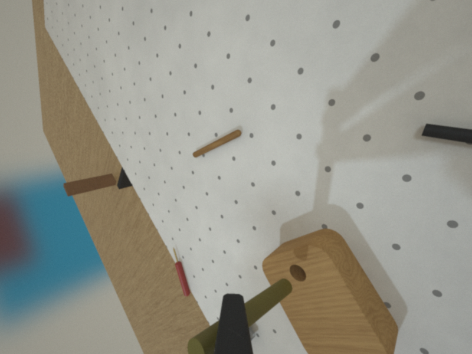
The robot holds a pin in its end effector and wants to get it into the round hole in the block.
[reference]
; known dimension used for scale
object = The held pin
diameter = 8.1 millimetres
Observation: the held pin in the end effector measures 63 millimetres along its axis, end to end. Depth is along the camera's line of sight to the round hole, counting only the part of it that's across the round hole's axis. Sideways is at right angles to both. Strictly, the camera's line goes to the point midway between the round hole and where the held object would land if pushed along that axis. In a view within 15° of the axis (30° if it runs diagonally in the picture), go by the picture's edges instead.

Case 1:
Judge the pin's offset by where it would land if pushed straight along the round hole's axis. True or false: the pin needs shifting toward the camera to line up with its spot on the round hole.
False
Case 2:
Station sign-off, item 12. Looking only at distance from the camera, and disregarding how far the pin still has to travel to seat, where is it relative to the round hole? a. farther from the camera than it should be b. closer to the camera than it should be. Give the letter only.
b
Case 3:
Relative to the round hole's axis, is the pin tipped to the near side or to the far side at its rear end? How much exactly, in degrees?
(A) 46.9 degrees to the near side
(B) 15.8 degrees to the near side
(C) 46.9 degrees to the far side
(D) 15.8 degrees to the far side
B
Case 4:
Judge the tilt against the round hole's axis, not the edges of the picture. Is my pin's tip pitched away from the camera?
Yes.
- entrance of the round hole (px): (297, 273)
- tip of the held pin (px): (285, 286)
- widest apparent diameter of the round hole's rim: 20 px
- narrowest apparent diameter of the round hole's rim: 13 px
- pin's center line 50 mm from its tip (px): (223, 332)
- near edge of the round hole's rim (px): (301, 268)
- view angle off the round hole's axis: 44.6 degrees
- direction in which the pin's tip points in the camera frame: [0.62, 0.05, 0.79]
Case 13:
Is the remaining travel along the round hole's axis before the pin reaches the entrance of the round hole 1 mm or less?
no
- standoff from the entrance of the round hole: 15.5 mm
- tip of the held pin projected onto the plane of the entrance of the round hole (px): (298, 271)
